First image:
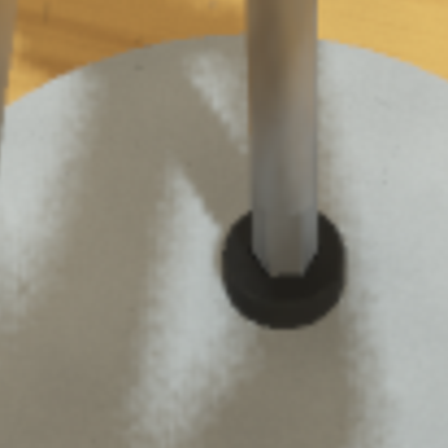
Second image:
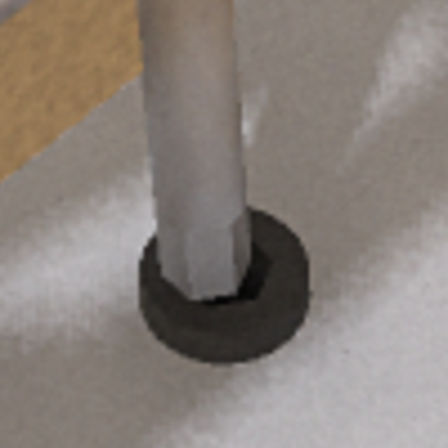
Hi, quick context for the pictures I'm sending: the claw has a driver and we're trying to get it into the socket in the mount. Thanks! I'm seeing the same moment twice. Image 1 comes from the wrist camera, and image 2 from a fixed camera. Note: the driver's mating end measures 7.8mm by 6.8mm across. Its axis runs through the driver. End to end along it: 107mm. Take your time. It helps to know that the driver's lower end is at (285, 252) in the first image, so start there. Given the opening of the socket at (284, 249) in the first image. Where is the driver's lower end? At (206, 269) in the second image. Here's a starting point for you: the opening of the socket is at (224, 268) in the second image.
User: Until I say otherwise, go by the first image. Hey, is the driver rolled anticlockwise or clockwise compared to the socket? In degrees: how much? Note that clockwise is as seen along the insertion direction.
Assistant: 0 degrees
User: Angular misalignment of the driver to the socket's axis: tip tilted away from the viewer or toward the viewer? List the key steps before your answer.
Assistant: If it were straight, the driver would be seen about 42° from end-on
It's seen about 41° from end-on
Its tail end leans 42 - 41 = 1° toward the viewer, so its tip points away from the viewer
Final answer: away
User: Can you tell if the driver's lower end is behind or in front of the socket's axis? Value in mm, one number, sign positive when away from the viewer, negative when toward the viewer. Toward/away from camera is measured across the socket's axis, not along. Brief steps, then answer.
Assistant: The first image: tip at (285, 252), socket at (284, 249)
The second image: tip at (206, 269), socket at (224, 268)
Let g be the gap along the axis, d the offset away from the first image's camera, and s the offset to the right in the first image
s ≈ 0.1 mm
In the first image it looks -0.3 mm out along the axis: 0.68 g + 0.74 d = -0.3
In the second image it looks -1.5 mm across the axis (right is positive): 0.79 d + 0.62 s = -1.5
Solving: g = 1.7 mm, d = -2.0 mm
Final answer: -2.0
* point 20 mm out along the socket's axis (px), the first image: (286, 114)
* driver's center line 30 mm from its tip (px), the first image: (281, 48)
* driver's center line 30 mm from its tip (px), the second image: (186, 38)
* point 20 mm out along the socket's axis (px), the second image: (221, 120)
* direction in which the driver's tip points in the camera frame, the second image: [0.04, 0.63, 0.77]
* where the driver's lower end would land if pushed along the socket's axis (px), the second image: (207, 281)
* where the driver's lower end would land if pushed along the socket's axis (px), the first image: (285, 264)
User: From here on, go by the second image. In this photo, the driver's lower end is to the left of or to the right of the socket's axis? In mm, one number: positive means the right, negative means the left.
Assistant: -1.5
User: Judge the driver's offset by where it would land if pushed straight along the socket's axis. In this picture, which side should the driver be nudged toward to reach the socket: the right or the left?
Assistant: It should be nudged toward the right.
